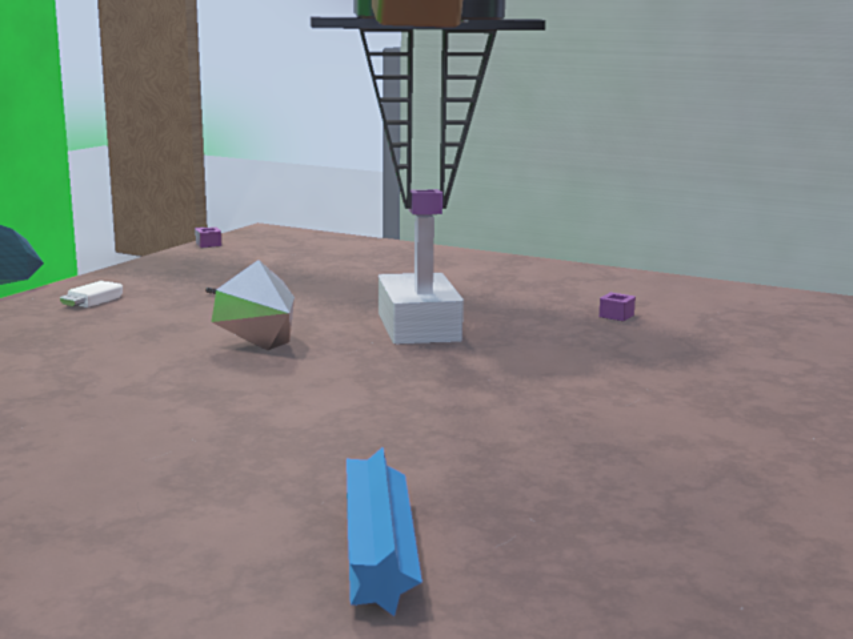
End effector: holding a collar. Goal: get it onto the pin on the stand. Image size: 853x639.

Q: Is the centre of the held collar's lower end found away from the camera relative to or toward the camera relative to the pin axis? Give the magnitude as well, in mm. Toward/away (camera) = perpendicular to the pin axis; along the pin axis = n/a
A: Unclear from this view: somewhere between 11 mm toward and 7 mm away. I'd look again from closer, or from another side.
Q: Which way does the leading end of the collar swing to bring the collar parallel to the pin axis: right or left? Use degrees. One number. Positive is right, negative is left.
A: 0
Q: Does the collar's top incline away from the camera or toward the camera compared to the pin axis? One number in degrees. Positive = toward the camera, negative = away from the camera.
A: -3
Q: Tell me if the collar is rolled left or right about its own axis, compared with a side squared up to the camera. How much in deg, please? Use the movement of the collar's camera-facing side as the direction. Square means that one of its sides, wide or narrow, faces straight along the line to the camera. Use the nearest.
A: right, 8 degrees
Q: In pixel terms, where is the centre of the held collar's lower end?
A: [425, 212]
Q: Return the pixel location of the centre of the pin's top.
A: [424, 215]
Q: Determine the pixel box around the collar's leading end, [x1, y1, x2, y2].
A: [408, 210, 442, 215]
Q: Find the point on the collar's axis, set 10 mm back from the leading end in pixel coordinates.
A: [425, 195]
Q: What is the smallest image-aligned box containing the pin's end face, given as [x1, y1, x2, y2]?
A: [414, 213, 434, 217]
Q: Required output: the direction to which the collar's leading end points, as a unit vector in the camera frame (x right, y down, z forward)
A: [-0.01, 0.97, 0.23]
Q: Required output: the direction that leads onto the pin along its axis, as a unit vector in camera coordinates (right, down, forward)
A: [-0.01, 0.96, 0.29]
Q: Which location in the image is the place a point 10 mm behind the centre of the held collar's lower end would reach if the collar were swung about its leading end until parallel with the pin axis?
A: [425, 195]
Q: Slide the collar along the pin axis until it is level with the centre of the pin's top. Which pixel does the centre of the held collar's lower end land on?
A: [425, 215]
